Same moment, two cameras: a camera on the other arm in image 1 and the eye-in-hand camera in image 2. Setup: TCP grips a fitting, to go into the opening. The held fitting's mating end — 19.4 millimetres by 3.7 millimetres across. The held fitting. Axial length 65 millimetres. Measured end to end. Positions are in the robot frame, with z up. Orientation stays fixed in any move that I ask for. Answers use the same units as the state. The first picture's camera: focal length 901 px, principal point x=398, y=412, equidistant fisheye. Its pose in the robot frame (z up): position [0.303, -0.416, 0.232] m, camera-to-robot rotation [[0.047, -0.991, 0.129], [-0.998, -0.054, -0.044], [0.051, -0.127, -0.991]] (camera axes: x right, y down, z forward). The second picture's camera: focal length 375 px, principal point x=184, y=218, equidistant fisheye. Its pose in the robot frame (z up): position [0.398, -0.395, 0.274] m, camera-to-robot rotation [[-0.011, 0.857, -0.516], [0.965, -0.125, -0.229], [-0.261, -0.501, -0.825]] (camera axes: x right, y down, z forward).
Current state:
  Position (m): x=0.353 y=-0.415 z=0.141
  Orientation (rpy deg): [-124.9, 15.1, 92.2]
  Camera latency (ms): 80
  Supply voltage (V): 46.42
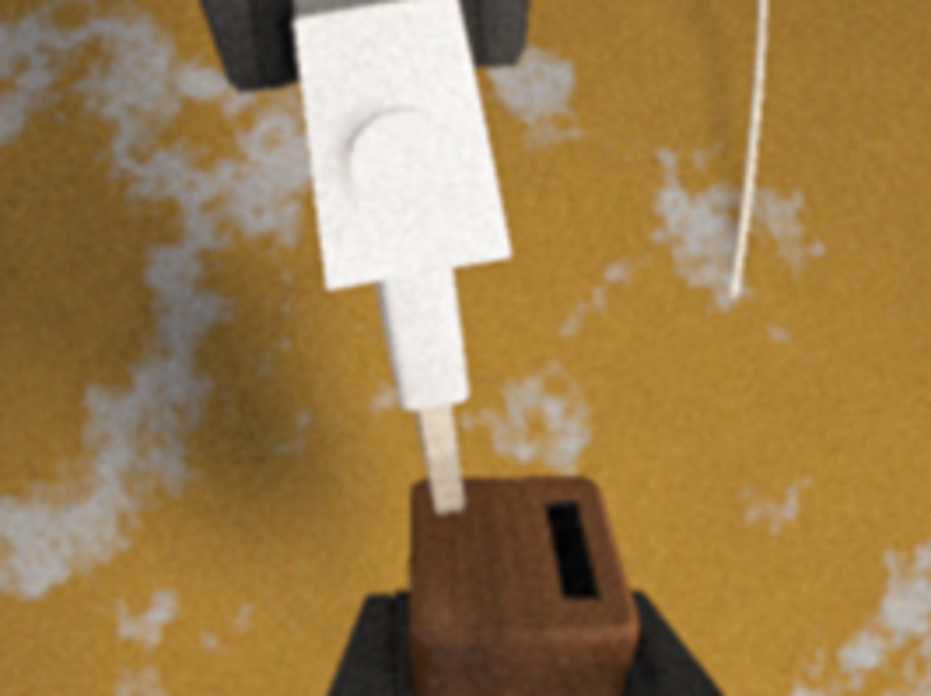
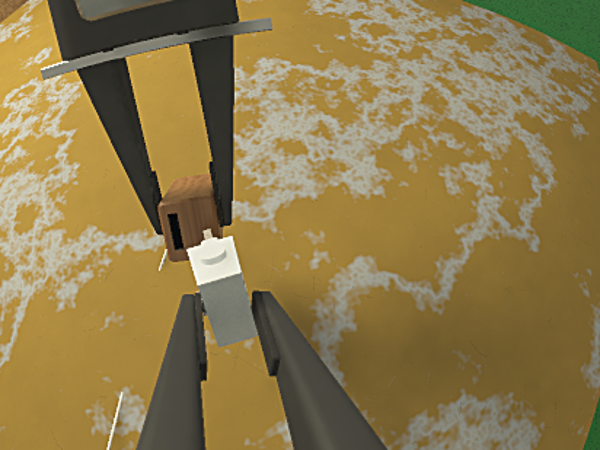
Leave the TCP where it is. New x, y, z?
x=0.353 y=-0.415 z=0.141

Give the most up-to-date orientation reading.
[-124.9, 15.1, 92.2]

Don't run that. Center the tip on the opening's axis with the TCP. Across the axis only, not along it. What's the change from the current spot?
x=-0.004 y=-0.018 z=0.007
